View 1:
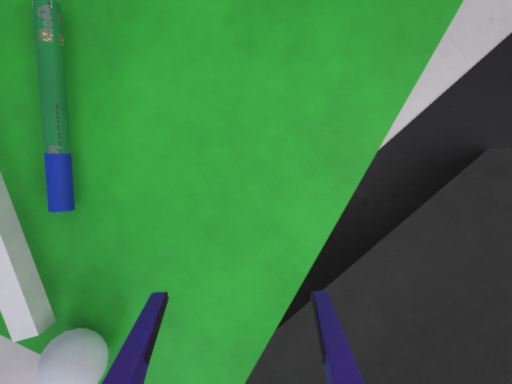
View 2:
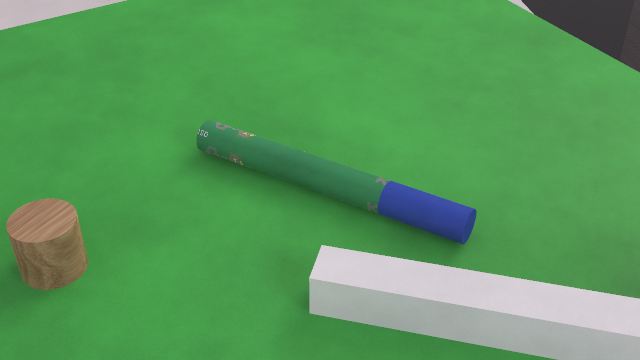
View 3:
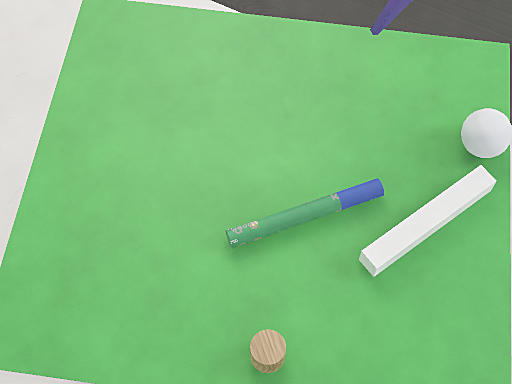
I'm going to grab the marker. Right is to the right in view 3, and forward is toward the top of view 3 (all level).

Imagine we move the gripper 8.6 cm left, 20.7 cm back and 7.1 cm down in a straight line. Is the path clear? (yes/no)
yes
